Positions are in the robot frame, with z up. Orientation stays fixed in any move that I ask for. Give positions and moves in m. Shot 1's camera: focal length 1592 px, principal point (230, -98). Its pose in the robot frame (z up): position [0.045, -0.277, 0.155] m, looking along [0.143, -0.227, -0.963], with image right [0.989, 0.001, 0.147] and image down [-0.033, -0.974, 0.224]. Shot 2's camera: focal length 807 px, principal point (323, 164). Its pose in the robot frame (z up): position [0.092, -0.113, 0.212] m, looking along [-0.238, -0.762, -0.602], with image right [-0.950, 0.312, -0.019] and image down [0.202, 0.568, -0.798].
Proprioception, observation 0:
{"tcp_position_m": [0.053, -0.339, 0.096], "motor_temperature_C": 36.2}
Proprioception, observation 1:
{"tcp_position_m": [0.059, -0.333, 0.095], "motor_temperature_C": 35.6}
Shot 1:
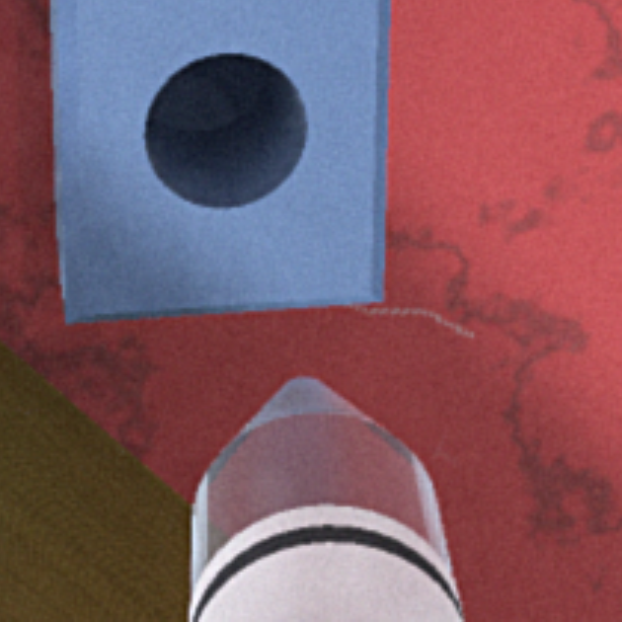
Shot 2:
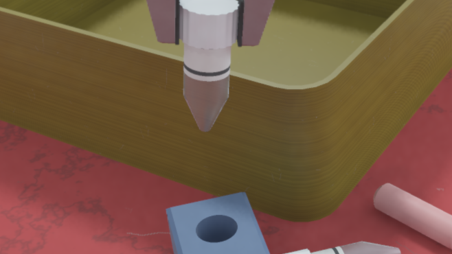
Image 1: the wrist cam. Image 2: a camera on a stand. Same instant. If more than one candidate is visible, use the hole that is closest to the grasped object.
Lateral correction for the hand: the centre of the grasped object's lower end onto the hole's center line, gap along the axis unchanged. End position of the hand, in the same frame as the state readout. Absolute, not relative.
[0.060, -0.330, 0.095]
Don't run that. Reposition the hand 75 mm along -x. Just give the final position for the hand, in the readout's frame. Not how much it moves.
[-0.016, -0.333, 0.095]
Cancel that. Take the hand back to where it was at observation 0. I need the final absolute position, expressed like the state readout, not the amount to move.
[0.053, -0.339, 0.096]
